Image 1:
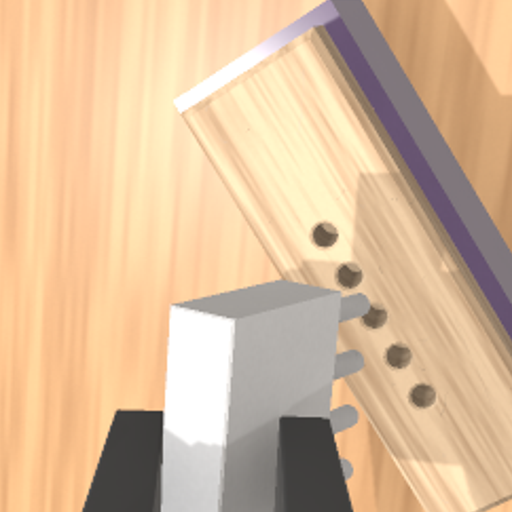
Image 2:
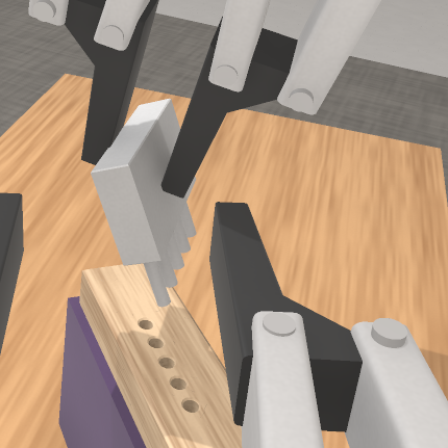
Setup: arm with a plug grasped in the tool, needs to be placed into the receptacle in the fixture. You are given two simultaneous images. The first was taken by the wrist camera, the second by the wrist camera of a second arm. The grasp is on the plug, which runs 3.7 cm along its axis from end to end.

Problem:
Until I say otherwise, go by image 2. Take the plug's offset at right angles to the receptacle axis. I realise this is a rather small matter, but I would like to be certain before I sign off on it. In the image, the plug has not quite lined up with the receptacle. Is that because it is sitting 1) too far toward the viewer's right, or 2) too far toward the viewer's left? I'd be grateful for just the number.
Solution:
2
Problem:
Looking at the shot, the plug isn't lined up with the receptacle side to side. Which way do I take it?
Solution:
Right
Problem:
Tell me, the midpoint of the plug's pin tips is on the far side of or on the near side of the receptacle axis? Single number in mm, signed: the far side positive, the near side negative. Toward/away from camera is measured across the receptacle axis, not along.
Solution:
-4.9
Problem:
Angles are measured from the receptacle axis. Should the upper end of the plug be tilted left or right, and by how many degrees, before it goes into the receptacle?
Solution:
Right, 24 degrees
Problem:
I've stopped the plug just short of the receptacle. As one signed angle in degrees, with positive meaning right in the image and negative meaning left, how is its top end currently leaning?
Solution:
-24°
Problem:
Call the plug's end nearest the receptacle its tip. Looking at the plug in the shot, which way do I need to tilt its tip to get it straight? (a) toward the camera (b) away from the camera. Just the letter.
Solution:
b
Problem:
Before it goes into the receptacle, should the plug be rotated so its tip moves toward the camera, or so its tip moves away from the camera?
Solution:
It should be rotated so its tip moves away from the camera.
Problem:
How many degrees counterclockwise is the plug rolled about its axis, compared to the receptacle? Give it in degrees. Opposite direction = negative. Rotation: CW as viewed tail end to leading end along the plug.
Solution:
-35
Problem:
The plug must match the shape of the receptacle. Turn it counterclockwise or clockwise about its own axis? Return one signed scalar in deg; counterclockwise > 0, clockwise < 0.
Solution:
35
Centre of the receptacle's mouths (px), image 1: (374, 317)
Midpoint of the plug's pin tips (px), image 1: (348, 415)
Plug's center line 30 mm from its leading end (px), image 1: (225, 468)
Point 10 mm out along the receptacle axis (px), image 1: (369, 332)
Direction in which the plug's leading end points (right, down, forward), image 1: [0.62, -0.16, 0.76]
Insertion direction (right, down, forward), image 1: [0.25, -0.27, 0.93]
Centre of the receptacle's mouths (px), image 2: (167, 361)
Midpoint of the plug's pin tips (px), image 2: (178, 266)
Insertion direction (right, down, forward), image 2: [-0.06, 0.88, 0.48]
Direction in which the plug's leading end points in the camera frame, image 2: [0.32, 0.90, 0.30]
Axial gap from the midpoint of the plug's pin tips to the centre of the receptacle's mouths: 36.2 mm
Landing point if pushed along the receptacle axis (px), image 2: (161, 373)
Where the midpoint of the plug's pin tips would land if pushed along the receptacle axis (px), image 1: (369, 345)
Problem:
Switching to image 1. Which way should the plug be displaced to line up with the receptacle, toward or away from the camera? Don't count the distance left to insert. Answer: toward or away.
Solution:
toward
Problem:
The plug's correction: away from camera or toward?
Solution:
Toward the camera.
